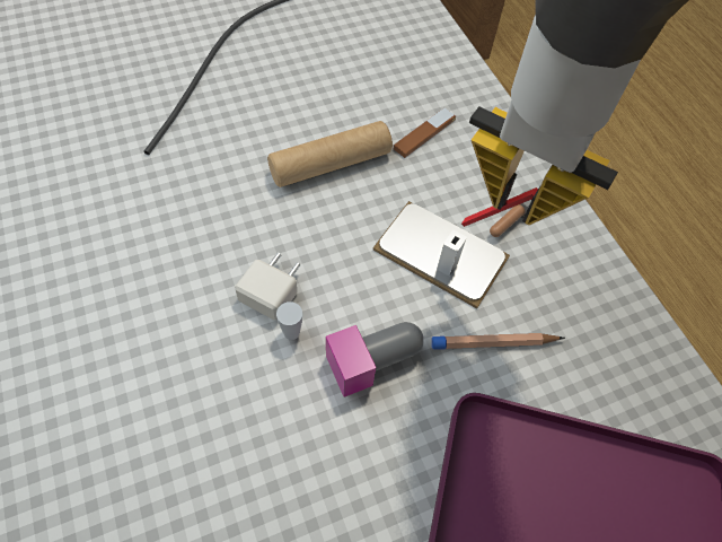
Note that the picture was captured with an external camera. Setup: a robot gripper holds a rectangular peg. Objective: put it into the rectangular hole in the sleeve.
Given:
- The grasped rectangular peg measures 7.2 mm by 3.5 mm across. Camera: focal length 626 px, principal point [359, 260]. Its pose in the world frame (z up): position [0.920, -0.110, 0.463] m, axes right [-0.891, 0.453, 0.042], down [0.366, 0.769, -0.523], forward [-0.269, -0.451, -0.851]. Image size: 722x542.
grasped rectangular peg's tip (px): [464, 222]
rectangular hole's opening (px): [455, 240]
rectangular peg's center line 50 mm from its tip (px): [510, 203]
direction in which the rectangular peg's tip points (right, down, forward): [-0.49, 0.21, 0.85]
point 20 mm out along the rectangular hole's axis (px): [459, 226]
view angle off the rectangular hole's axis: 35°
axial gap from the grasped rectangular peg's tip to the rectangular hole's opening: 28.2 mm
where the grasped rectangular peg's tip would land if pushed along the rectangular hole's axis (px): [458, 242]
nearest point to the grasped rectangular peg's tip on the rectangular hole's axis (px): [461, 220]
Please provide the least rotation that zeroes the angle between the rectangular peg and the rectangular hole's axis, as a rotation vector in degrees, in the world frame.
[27, 17, 0]
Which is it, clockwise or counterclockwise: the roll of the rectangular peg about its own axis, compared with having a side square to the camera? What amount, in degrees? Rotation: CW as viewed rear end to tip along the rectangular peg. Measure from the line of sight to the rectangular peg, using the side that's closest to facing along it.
Unclear from this view: somewhere between 13° counterclockwise and 49° counterclockwise. A closer look or another angle would help.
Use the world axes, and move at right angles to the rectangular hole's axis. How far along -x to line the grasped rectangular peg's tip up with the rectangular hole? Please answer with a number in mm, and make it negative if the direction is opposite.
-1.0
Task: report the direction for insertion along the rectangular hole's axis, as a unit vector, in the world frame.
[0.00, 0.00, -1.00]
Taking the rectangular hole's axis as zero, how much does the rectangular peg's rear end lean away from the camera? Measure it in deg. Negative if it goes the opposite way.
-7
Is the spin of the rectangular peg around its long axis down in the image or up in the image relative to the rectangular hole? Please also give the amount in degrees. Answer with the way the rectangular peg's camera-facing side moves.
Can't tell exactly from this view: somewhere between 29° up and 7° down. A closer look or another angle would help.
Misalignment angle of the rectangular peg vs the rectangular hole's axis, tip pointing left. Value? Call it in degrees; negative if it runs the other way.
31
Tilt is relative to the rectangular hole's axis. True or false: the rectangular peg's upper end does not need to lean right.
true
